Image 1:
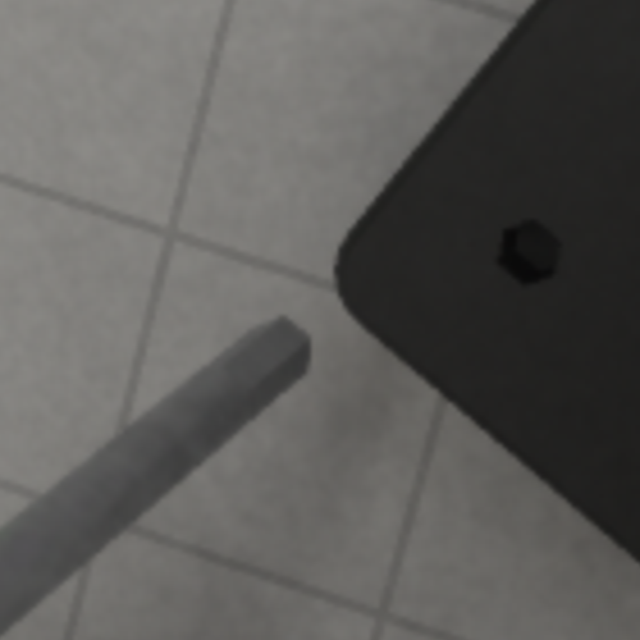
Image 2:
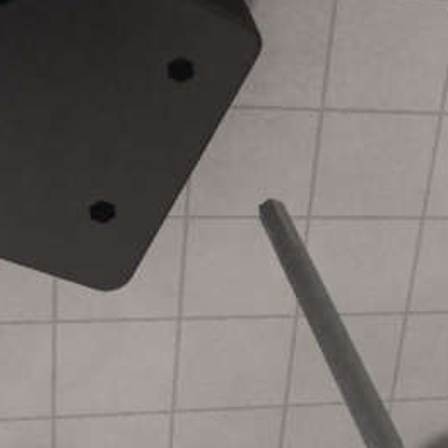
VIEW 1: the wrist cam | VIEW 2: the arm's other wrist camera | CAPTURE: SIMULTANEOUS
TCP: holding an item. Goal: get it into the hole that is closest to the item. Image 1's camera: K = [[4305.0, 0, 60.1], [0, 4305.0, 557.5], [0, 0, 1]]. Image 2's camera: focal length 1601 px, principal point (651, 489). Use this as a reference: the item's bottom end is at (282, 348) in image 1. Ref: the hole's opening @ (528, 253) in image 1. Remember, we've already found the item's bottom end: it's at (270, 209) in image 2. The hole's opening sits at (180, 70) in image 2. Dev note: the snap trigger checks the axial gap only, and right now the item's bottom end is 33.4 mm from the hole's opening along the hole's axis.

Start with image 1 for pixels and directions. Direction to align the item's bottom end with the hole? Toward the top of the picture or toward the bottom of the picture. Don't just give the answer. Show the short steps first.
Tip at (282, 348), hole at (528, 253)
Gap along the axis ≈ 33.4 mm
Pushed straight in, it lands at (452, 216)
Its miss has a component of 31.1 px toward the top of the picture
Scale that way ≈ 17.89 px/mm
Offset = 31.1 / 17.89 = 1.7 mm
So: Down
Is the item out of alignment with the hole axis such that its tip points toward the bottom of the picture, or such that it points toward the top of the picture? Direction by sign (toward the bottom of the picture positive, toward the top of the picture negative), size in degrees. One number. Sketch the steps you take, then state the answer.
Tip at (282, 348)
30 mm back along its center line: (63, 529)
If it were straight, that would be at (80, 504)
The difference has a component of 27.1 px toward the bottom of the picture
At about 23.11 px/mm, that's 27.1 / 23.11 = 1.2 mm
Its rear end leans asin(1.2 / 30) = 2° that way, so its tip points toward the top of the picture
So: -2
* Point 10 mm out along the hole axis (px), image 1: (485, 290)
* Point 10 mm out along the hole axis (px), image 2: (195, 107)
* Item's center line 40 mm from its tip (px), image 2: (363, 402)
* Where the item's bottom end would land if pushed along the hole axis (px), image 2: (216, 76)
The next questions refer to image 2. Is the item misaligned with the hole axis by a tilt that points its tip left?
Yes
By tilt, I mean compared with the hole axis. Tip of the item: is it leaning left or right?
Left.
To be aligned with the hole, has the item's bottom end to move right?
No
